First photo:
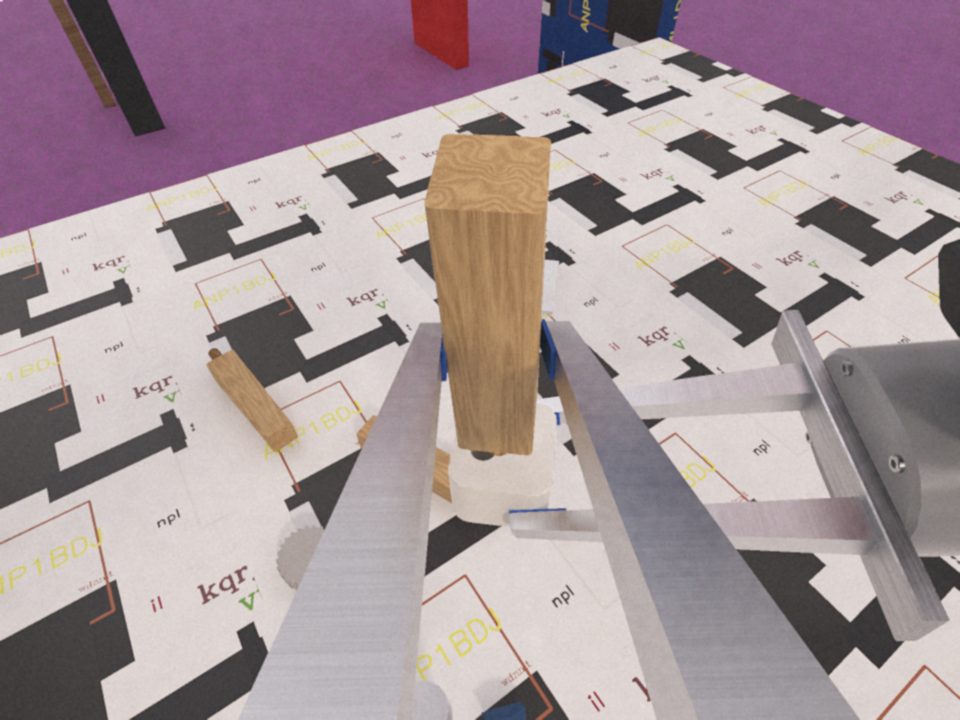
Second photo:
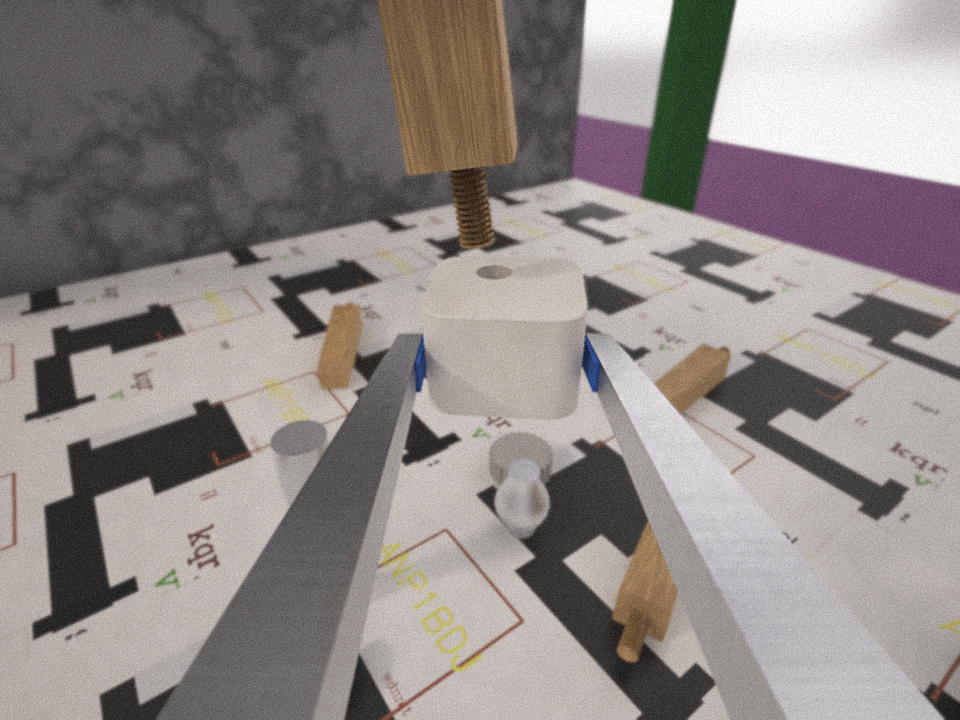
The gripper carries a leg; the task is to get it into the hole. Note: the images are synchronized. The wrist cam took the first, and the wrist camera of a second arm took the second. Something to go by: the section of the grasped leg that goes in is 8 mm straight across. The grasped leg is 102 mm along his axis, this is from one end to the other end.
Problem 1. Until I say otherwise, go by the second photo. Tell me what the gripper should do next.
Tilt the leg's tail end 7 deg to the right, pivoting on its tip. Shift the leg 0.004 m to the right and 0.005 m away from the viewer. Then guide it straight in.
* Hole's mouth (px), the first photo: [483, 449]
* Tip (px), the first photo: [499, 445]
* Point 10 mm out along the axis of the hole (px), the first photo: [483, 432]
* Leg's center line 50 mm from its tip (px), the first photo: [496, 355]
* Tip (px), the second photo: [477, 242]
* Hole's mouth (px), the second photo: [494, 272]
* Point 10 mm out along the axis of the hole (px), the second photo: [494, 231]
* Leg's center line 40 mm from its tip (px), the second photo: [448, 34]
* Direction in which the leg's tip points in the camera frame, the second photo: [0.13, 0.85, 0.51]
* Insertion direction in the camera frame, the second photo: [0.01, 0.85, 0.53]
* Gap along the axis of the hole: 0.009 m
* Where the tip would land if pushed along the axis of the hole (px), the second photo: [478, 281]
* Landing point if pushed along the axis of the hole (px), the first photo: [498, 459]
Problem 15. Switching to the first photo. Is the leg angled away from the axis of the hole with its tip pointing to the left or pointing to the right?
Right
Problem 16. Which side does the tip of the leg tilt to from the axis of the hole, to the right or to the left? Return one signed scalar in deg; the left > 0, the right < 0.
-2
